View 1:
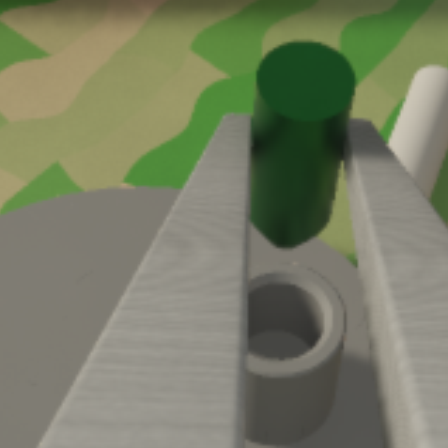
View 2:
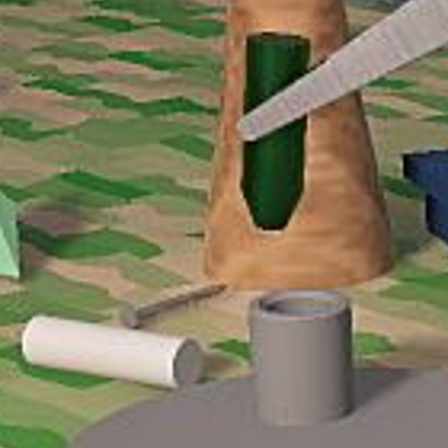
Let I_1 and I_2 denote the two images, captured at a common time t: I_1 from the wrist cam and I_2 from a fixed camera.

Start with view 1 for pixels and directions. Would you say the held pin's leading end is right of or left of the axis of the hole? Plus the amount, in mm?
0 mm
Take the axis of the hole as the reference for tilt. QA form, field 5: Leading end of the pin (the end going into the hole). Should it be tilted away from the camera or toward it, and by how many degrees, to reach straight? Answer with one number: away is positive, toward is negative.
-5°
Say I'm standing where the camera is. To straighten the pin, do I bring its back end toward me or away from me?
Away
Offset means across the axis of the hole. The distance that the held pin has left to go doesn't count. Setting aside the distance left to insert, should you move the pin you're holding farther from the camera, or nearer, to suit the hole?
Nearer
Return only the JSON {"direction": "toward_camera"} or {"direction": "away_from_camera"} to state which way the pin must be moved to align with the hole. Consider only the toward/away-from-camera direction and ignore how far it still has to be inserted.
{"direction": "toward_camera"}
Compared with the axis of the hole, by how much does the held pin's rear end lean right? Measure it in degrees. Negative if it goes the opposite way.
+1
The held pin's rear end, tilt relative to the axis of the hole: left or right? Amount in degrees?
right, 1 degree
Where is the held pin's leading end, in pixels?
[285, 231]
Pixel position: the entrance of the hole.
[280, 316]
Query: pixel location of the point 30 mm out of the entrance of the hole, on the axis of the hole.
[293, 184]
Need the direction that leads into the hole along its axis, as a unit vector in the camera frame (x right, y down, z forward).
[-0.08, 0.66, 0.75]
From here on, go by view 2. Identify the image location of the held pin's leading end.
[270, 226]
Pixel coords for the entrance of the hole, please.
[299, 302]
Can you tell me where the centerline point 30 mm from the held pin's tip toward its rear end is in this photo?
[277, 59]
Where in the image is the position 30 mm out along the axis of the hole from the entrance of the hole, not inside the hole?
[290, 138]
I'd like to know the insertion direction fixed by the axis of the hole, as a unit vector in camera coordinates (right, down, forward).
[0.00, 0.93, 0.36]
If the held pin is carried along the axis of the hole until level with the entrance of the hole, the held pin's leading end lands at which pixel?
[274, 301]
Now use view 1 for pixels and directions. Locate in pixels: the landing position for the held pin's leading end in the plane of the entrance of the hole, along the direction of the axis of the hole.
[280, 288]
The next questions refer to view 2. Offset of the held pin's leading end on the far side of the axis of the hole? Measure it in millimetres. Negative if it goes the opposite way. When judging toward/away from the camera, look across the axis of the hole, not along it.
+1
